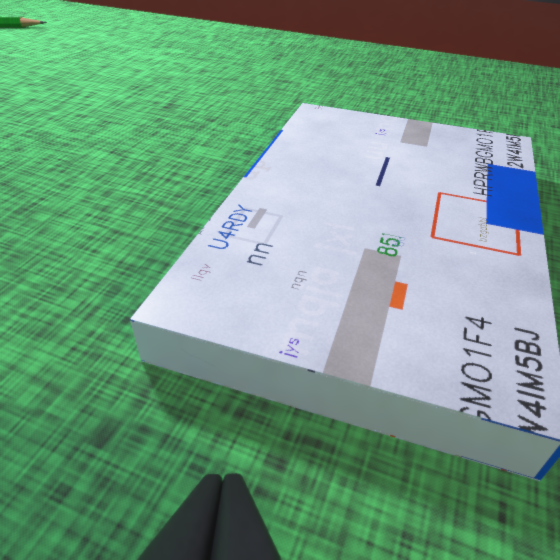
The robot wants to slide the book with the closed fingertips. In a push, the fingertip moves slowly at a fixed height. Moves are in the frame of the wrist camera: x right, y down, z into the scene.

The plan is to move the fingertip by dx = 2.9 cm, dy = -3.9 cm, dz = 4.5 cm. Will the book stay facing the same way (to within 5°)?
Yes
